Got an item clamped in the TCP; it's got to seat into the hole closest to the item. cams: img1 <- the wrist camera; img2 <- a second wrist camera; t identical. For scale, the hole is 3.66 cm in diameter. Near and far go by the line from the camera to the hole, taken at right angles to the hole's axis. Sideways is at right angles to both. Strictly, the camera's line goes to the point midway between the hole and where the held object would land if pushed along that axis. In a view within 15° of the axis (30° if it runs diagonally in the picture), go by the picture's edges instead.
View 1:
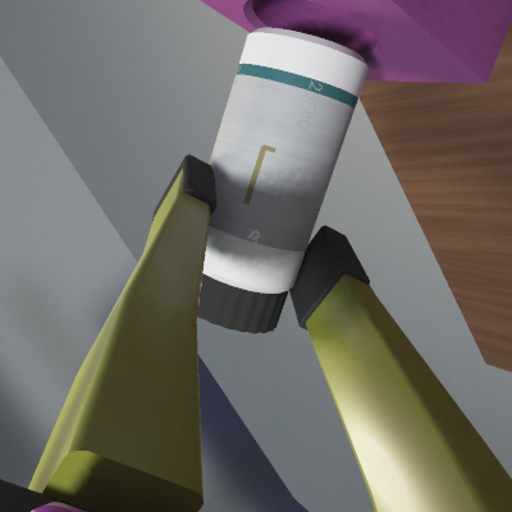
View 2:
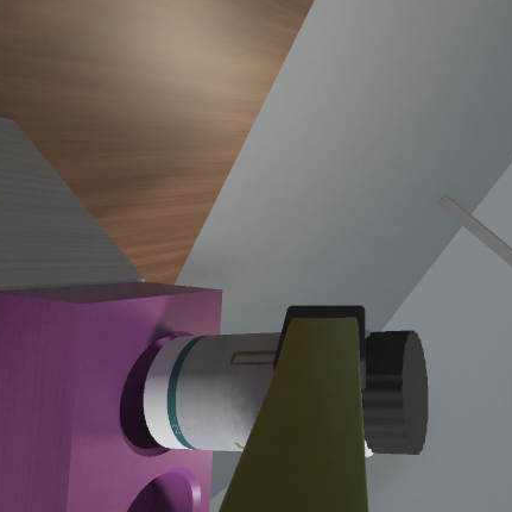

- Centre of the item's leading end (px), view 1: (309, 46)
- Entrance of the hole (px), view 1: (310, 32)
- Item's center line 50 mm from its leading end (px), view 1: (255, 212)
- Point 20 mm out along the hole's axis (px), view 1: (284, 98)
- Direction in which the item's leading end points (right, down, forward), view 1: [0.28, -0.94, -0.18]
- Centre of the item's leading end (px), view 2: (176, 390)
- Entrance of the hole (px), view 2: (168, 391)
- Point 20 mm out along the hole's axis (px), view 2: (217, 402)
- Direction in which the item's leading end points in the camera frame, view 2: [-0.95, 0.10, 0.31]
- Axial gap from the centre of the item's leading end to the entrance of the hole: 4 mm
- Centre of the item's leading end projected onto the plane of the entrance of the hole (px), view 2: (168, 388)
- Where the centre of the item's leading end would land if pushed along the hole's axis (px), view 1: (313, 34)
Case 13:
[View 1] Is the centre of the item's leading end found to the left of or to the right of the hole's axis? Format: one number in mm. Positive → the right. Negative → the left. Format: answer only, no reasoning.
+1
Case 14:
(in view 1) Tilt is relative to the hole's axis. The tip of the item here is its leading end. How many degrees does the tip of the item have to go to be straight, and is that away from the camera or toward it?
8°, away from the camera
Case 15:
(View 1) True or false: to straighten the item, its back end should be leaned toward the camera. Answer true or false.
true
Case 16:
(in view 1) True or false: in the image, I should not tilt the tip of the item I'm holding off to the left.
True
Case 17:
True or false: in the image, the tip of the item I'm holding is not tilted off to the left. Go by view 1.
False
